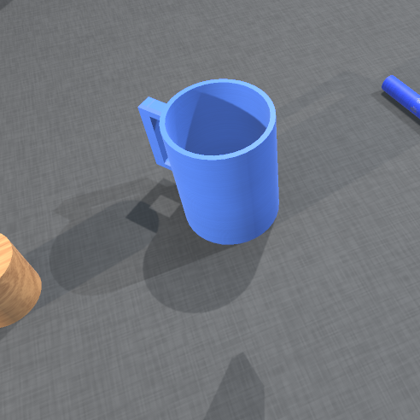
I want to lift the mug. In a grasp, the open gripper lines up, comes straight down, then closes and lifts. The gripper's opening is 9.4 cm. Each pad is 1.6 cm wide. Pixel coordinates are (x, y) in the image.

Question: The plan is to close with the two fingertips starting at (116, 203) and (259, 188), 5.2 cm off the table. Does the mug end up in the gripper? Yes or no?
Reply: No
